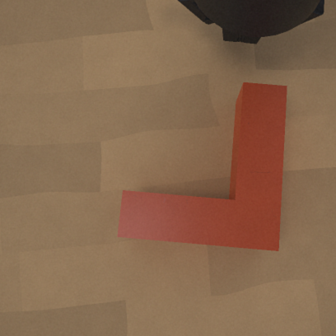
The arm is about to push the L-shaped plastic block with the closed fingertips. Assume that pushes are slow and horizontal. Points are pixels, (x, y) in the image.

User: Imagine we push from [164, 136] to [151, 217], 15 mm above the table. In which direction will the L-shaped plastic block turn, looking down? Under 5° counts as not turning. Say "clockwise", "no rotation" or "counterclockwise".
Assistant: counterclockwise
